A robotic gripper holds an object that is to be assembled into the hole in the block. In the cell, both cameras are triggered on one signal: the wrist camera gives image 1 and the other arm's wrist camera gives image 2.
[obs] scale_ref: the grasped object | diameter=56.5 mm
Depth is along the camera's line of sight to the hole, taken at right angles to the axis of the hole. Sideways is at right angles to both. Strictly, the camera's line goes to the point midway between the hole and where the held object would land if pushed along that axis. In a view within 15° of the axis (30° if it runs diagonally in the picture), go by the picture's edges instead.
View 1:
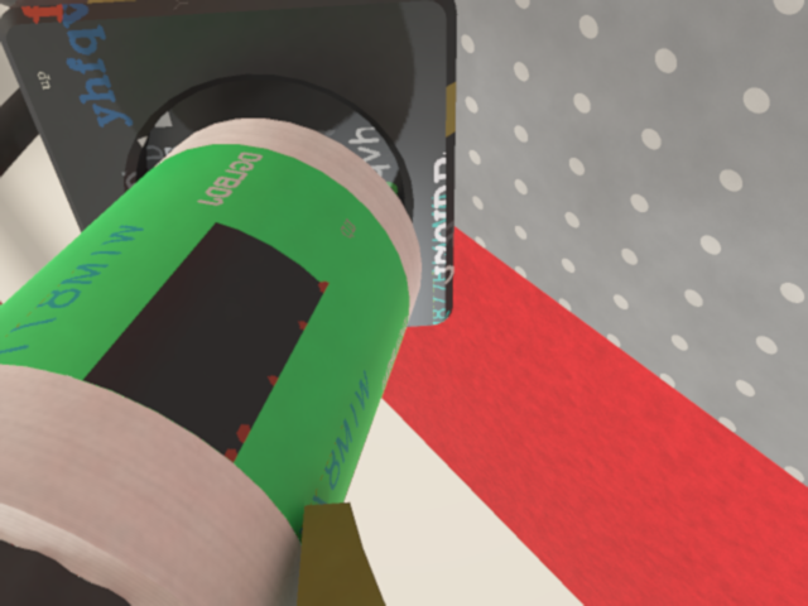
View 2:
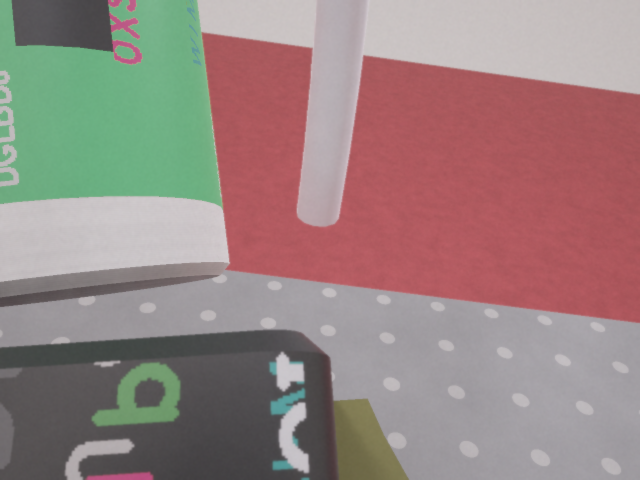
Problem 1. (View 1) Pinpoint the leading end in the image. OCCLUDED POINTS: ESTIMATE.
(287,246)
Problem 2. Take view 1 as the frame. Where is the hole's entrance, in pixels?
(272,210)
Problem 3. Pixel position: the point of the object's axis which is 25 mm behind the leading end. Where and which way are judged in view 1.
(236,323)
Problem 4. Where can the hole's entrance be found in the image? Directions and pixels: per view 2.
(75,396)
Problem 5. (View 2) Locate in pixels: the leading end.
(77,294)
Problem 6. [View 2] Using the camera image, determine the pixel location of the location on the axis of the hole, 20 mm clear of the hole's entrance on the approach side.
(85,278)
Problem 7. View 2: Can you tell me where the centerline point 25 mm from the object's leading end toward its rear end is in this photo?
(64,162)
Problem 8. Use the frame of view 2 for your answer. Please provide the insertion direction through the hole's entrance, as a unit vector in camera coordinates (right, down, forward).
[0.06, 0.93, -0.36]
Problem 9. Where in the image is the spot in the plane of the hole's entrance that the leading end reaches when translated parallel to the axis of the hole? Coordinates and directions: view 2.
(66,401)
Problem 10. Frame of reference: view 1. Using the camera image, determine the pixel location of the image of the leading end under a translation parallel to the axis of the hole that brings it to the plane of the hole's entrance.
(294,194)
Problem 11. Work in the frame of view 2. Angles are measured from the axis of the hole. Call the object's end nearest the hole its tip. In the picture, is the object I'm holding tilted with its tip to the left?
No
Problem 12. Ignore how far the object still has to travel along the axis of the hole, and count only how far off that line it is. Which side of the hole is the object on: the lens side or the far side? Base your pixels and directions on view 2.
the far side
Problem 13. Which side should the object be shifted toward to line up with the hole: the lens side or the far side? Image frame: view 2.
the lens side
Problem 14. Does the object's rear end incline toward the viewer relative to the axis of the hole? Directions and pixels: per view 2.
Yes
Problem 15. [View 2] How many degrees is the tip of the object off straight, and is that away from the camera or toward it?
13°, away from the camera
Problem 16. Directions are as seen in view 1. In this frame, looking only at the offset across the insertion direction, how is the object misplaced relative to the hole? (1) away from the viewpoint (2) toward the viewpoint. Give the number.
2
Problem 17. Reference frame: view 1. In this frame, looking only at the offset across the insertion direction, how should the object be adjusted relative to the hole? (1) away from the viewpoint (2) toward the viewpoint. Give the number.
1
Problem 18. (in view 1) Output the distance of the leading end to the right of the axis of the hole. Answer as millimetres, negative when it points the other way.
4.3
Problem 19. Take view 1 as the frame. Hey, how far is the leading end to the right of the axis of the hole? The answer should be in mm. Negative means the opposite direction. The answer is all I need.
4.3
